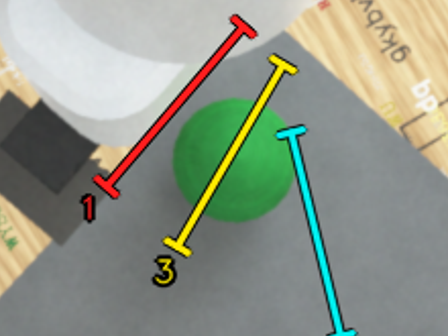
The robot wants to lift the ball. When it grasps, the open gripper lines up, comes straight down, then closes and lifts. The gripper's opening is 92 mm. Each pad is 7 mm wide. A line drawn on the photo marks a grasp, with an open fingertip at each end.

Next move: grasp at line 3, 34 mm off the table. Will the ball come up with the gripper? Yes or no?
Yes
